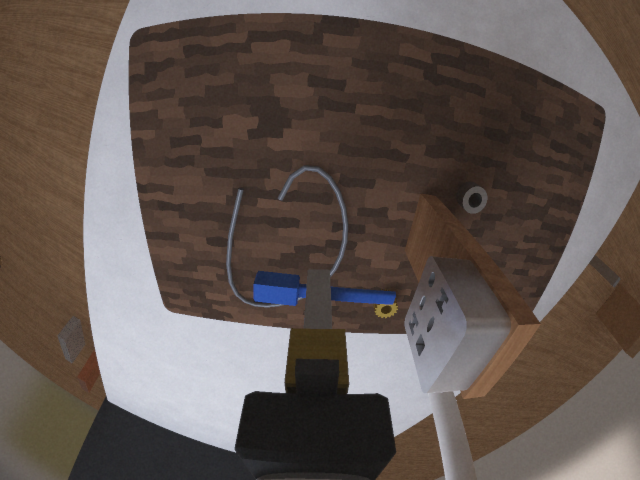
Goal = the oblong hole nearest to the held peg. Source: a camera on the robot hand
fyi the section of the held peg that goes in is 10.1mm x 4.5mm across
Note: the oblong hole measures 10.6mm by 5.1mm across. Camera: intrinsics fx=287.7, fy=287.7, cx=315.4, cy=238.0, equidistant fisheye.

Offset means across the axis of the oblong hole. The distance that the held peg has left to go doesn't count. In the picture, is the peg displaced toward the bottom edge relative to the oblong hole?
No
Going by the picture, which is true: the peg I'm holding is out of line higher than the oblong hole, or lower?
higher
